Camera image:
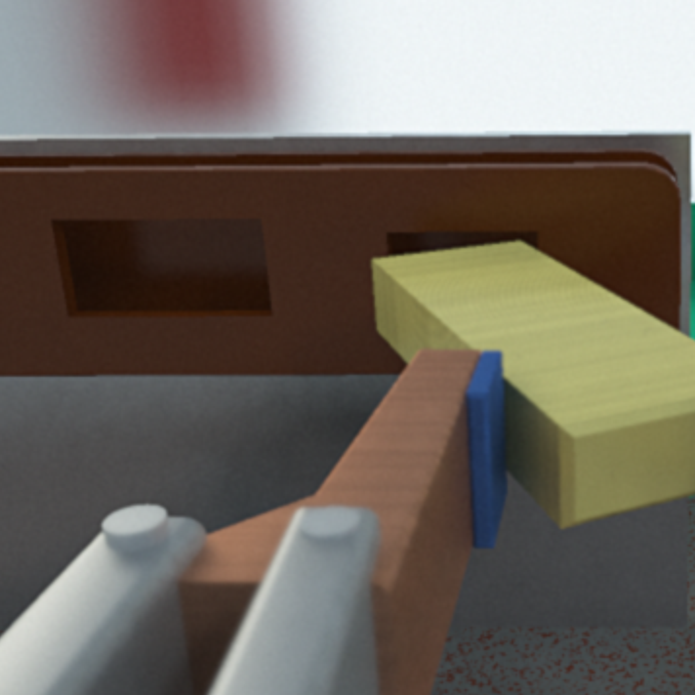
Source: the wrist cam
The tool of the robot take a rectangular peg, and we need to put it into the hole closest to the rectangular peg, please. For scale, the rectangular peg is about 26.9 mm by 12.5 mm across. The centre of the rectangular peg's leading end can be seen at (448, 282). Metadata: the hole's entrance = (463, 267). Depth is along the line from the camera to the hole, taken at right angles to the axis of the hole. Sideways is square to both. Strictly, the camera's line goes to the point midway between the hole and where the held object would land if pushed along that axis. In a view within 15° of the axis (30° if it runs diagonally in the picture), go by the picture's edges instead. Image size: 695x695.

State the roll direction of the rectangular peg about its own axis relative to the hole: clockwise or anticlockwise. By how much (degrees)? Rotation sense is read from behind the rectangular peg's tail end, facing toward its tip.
1° clockwise
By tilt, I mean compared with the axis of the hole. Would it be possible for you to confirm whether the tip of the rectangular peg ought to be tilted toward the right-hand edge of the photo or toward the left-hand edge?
It ought to be tilted toward the right-hand edge.
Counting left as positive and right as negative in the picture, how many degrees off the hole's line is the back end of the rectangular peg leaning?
-24°
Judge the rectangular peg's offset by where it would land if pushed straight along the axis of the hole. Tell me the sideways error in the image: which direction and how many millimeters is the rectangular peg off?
Left, 1.0 mm
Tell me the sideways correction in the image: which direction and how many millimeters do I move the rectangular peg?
Right, 1.0 mm
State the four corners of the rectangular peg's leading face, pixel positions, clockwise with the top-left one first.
(377, 263), (512, 246), (513, 300), (381, 320)
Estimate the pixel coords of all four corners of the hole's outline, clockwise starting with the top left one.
(386, 232), (537, 231), (539, 301), (391, 302)
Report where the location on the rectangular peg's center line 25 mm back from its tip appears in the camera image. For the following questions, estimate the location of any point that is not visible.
(500, 323)
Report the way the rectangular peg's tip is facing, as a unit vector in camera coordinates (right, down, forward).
[-0.46, -0.27, 0.85]
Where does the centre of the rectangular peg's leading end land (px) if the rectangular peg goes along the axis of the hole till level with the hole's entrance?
(457, 266)
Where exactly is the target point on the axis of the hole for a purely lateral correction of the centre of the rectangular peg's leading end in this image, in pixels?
(454, 283)
